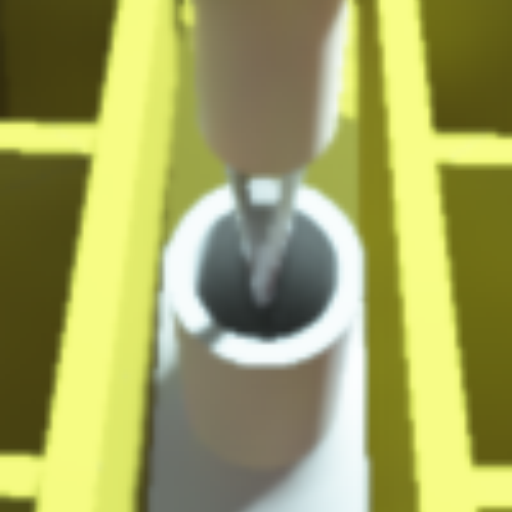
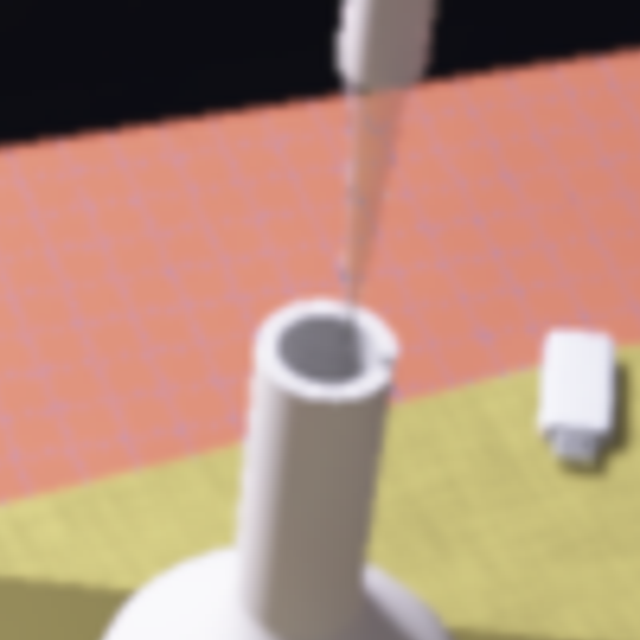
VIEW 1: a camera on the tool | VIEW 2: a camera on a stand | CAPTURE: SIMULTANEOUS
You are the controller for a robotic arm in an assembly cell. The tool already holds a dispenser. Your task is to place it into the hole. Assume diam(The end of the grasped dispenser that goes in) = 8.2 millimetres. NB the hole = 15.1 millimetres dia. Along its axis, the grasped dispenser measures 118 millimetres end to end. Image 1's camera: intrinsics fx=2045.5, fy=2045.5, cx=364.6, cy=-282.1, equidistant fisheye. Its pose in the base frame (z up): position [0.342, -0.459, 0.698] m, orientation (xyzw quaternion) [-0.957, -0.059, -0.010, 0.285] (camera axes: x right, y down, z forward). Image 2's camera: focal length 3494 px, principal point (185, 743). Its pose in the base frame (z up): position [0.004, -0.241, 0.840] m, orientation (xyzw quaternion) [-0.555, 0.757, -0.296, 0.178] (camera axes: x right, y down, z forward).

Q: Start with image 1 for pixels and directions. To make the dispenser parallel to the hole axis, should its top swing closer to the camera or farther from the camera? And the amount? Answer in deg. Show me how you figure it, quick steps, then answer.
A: If it were straight, the dispenser would be seen about 17° from end-on
It's seen about 17° from end-on
Its top leans 17 - 17 = 0°
Answer: 0 degrees
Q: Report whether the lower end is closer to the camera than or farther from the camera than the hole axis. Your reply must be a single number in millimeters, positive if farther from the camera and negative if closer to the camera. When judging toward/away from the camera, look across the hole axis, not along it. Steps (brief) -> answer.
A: Image 1: lower end at (262, 298), hole at (265, 270)
Image 2: lower end at (346, 344), hole at (327, 349)
Let g be the gap along the axis, d the offset away from image 1's camera, and s the offset to the right in image 1
s ≈ -0.2 mm
In image 1 it looks -2.8 mm out along the axis: 0.3 g + 0.95 d = -2.8
In image 2 it looks 1.0 mm out along the axis: 0.73 g - 0.35 d + 0.59 s = 1.0
Solving: g = 0.1 mm, d = -3.0 mm
Answer: -3.0
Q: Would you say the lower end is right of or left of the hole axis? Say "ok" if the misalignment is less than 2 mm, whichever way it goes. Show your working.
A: Lower end at (262, 298), hole at (265, 270)
Gap along the axis ≈ 0.2 mm
Pushed straight in, it lands at (262, 298)
Its miss has a component of 2.0 px left
Scale that way ≈ 9.94 px/mm
Offset = 2.0 / 9.94 = 0.2 mm
Answer: ok
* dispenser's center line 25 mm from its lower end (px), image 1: (264, 217)
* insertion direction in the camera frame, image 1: [-0.05, 0.54, 0.84]
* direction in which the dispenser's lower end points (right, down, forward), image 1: [-0.05, 0.55, 0.84]
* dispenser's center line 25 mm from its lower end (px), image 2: (363, 211)
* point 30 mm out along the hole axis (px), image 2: (347, 187)
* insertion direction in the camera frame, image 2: [-0.06, 0.64, 0.76]
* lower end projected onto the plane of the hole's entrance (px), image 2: (346, 345)
